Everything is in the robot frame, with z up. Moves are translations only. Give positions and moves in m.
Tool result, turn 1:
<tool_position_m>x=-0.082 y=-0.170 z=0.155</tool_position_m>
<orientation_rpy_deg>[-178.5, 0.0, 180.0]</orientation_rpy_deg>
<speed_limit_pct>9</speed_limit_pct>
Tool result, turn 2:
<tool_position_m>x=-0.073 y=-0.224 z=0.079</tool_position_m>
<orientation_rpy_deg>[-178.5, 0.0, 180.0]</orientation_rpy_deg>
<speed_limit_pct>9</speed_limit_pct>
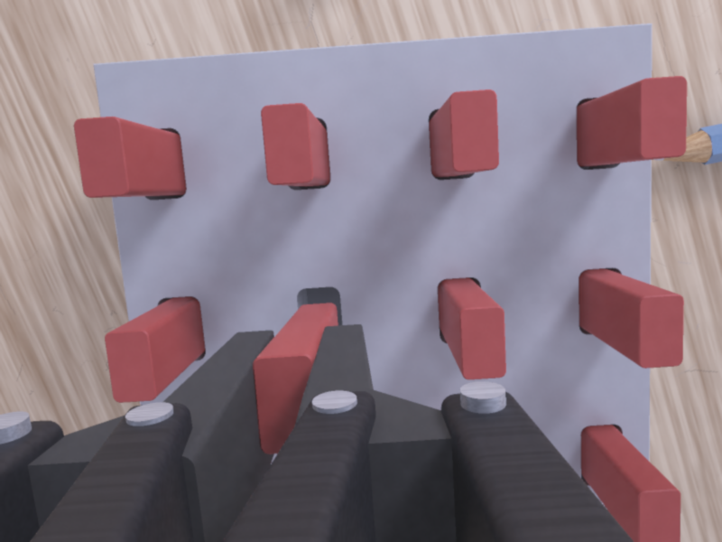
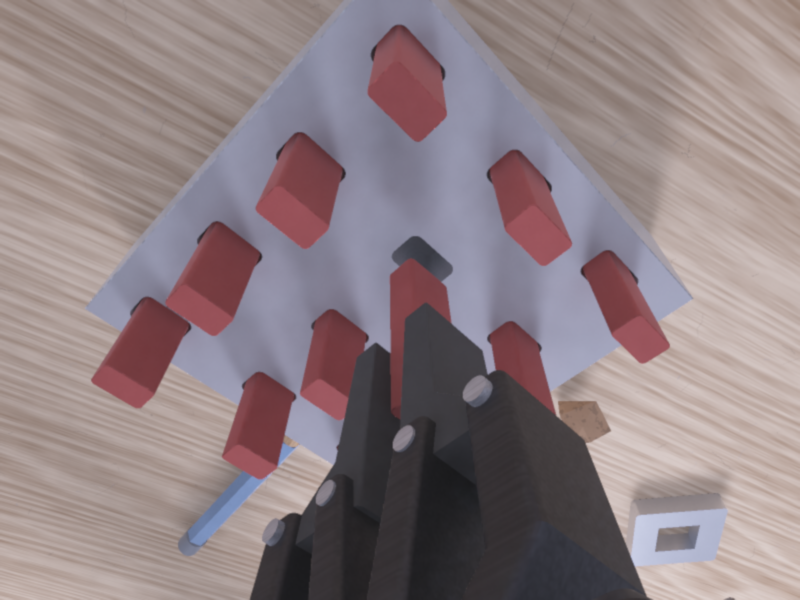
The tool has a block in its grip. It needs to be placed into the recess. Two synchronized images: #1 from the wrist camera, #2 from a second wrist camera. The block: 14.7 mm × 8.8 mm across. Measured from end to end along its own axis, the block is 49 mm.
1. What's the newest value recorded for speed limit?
9%
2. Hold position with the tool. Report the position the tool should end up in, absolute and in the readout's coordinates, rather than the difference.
x=-0.073 y=-0.224 z=0.079
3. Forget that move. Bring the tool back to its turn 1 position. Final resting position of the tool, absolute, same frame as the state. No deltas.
x=-0.082 y=-0.170 z=0.155
